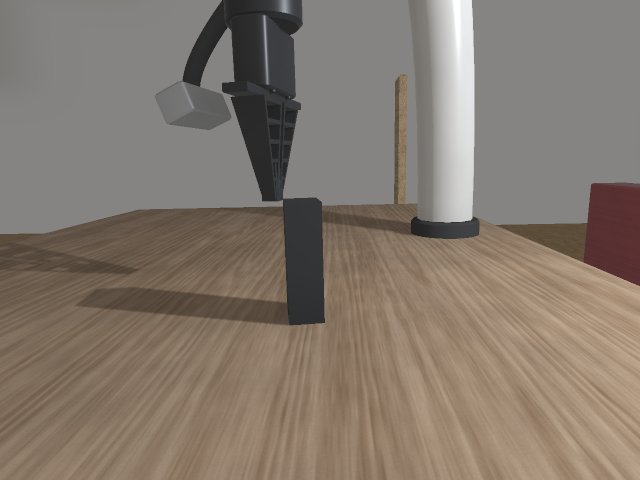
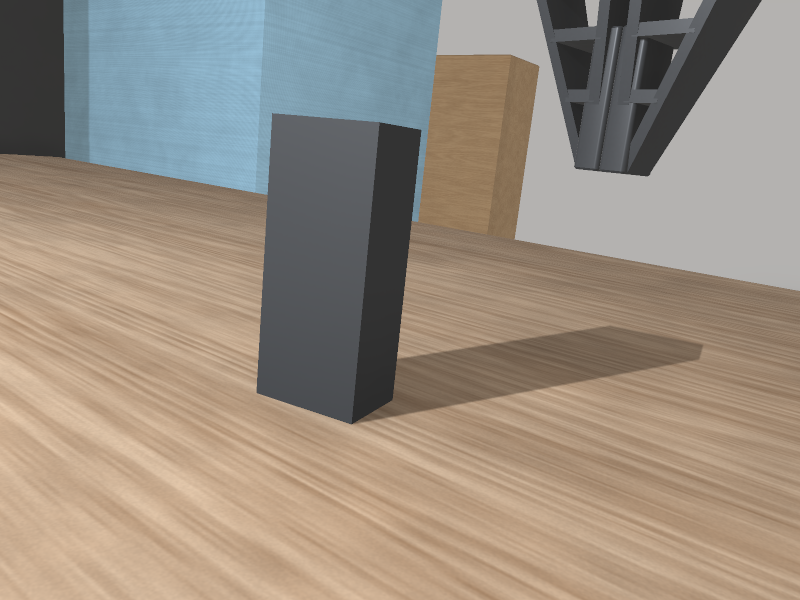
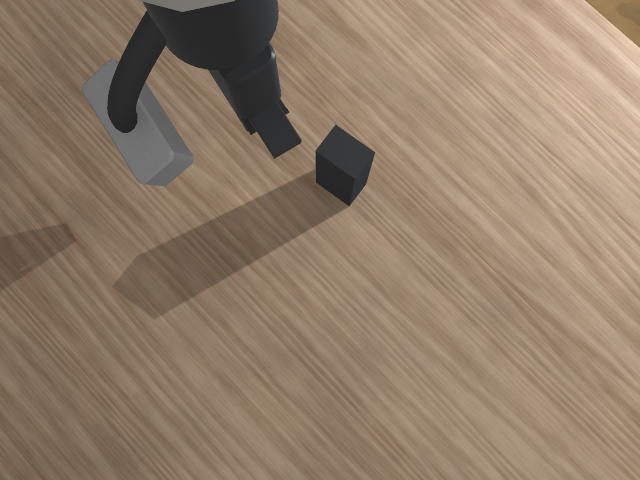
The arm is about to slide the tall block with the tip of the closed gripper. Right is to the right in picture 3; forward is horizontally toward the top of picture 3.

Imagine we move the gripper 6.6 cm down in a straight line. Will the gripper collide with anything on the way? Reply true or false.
false
